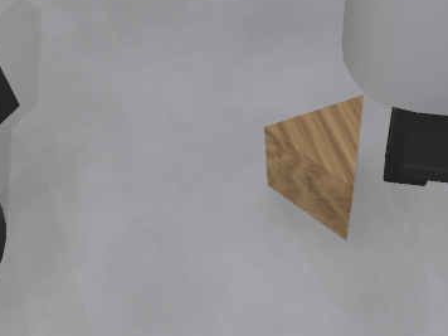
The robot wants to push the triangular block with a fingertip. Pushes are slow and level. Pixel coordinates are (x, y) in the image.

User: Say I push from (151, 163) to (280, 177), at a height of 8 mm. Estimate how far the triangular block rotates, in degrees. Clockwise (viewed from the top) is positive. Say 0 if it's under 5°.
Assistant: 0
